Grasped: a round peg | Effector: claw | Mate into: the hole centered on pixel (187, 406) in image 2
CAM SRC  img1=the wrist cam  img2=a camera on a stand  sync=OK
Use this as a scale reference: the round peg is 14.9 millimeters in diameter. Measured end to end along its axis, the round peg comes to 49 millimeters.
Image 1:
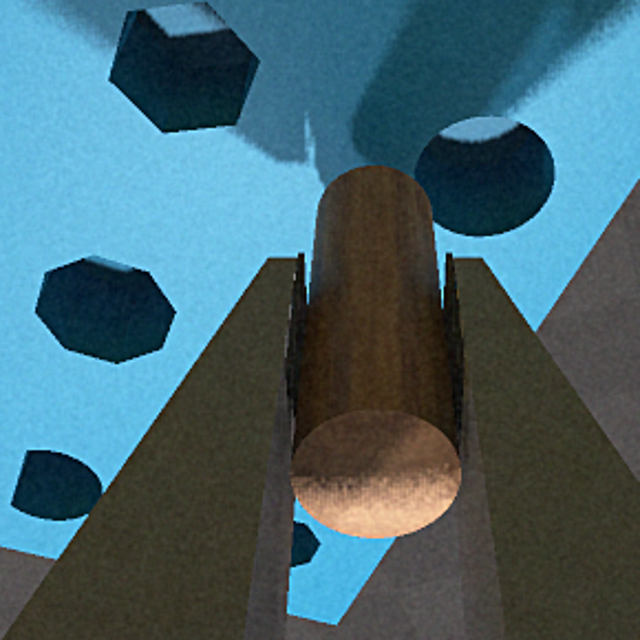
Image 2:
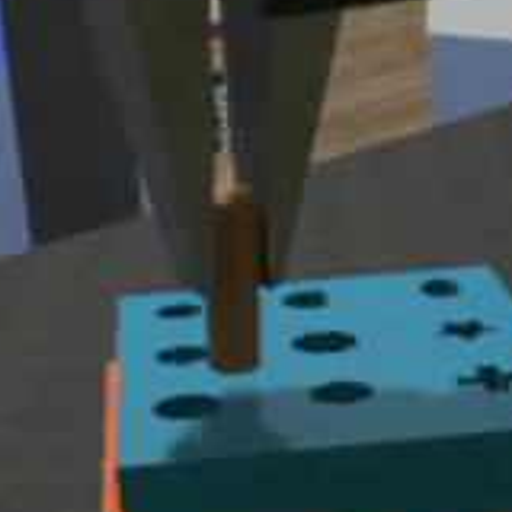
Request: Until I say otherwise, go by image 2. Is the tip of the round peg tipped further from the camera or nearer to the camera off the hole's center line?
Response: Further

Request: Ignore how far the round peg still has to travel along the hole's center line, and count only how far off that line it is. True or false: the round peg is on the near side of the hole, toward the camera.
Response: False

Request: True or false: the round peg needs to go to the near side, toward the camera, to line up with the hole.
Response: True

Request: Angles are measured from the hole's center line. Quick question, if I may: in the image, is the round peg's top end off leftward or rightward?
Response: It is off 2.7° rightward.

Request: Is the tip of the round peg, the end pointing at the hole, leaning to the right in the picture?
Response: No
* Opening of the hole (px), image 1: (484, 179)
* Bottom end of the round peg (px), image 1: (374, 218)
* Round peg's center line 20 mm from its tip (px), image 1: (374, 301)
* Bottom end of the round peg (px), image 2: (234, 363)
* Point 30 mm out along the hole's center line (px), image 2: (177, 301)
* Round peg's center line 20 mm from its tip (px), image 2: (232, 296)
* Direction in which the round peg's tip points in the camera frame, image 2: [0.00, 0.87, 0.49]
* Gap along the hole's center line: 9.2 mm
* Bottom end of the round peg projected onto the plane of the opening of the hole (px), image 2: (236, 394)
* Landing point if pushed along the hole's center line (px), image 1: (374, 180)
